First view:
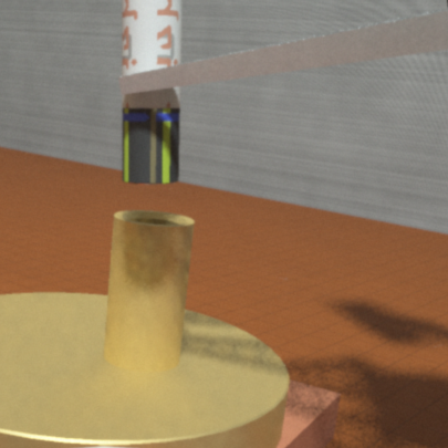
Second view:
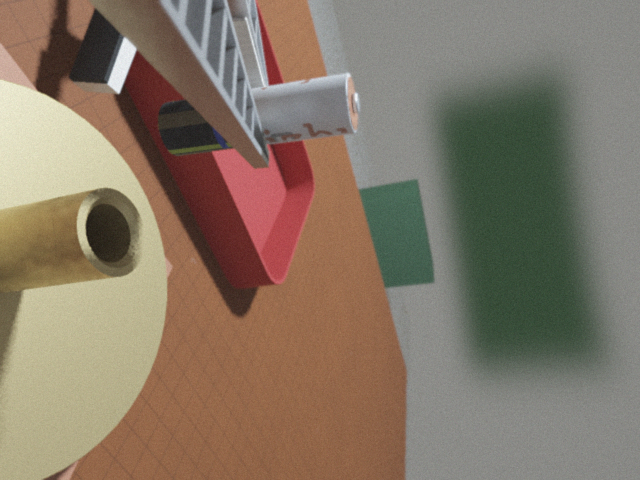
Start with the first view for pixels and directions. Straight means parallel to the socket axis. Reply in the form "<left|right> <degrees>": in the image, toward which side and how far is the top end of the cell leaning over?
left 5
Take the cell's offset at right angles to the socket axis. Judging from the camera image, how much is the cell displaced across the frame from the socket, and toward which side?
1.9 mm toward the left
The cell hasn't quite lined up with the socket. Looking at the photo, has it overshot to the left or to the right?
It has overshot to the left.
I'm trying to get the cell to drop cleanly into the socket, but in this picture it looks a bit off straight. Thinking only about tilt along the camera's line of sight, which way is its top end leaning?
Away from the camera
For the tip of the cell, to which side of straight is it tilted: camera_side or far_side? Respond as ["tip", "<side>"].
["tip", "camera_side"]
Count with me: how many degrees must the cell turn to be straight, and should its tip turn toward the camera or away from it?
3 degrees, away from the camera.
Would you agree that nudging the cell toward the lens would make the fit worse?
Yes
